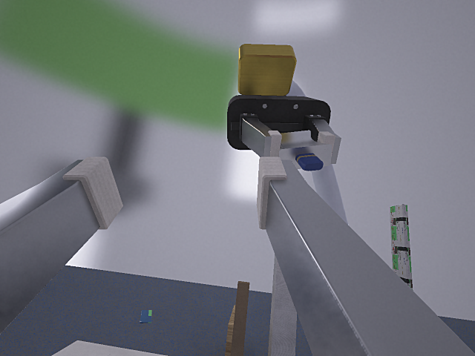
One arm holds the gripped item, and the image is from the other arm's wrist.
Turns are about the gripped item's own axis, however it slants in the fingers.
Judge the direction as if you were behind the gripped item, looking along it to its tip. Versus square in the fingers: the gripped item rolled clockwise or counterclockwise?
Clockwise
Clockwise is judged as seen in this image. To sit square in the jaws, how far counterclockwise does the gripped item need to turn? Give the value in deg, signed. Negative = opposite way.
-7
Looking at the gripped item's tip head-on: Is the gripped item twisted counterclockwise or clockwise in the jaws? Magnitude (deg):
Counterclockwise, 7°
